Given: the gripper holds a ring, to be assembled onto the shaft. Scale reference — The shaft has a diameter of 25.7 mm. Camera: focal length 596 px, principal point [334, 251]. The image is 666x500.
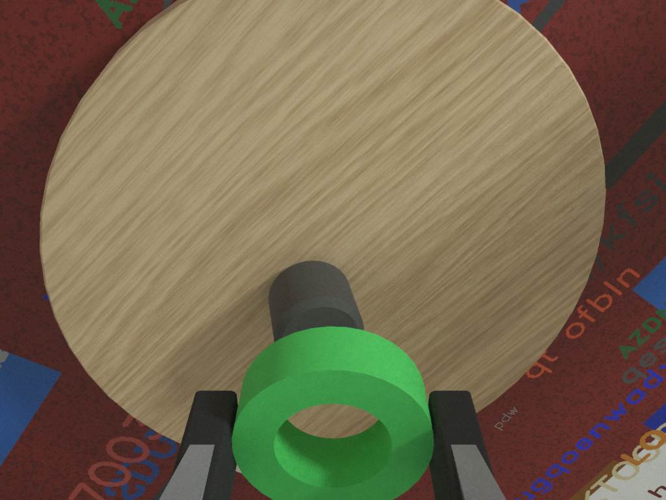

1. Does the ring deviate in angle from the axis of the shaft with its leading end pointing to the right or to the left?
right
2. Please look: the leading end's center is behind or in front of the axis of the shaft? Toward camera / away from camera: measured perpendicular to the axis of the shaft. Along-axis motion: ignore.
behind
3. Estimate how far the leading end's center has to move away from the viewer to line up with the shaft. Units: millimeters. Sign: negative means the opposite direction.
-3
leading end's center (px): [333, 399]
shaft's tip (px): [320, 339]
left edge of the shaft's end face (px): [282, 349]
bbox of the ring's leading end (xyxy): [241, 326, 424, 463]
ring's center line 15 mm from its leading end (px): [332, 446]
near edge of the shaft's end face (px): [312, 308]
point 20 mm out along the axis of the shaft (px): [332, 387]
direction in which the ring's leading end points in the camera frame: [0.00, -0.49, 0.87]
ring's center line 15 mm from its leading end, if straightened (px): [344, 445]
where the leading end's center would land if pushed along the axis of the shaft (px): [319, 346]
